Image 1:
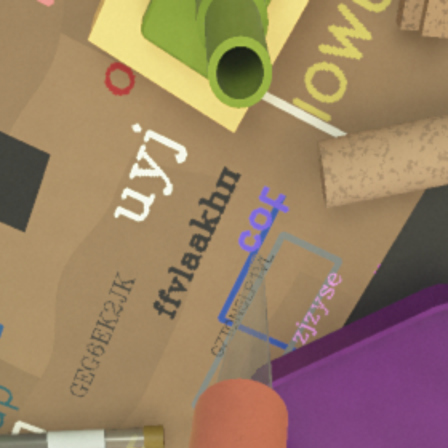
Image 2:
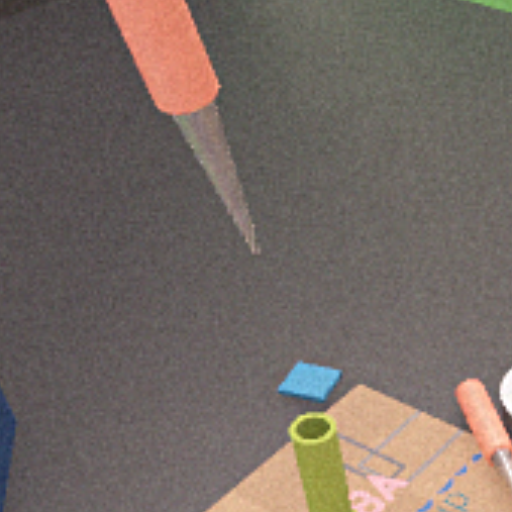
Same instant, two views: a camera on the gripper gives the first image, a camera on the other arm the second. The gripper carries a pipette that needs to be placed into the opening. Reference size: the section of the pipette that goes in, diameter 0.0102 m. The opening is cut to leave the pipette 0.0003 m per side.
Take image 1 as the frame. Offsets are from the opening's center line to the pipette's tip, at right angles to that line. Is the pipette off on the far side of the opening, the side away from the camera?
Yes

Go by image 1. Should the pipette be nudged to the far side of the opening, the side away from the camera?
No

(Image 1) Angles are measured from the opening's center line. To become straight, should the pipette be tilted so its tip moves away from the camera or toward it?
It should be tilted so its tip moves away from the camera.

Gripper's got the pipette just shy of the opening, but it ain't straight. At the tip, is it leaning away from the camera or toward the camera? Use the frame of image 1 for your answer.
Toward

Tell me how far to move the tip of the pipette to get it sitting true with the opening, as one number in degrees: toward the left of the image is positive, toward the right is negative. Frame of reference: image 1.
7.6°

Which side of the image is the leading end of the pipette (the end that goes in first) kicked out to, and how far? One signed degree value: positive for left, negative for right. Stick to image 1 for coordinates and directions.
-7.6°

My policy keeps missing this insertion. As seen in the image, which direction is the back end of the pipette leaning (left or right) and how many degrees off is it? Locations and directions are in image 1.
Left, 7.6 degrees
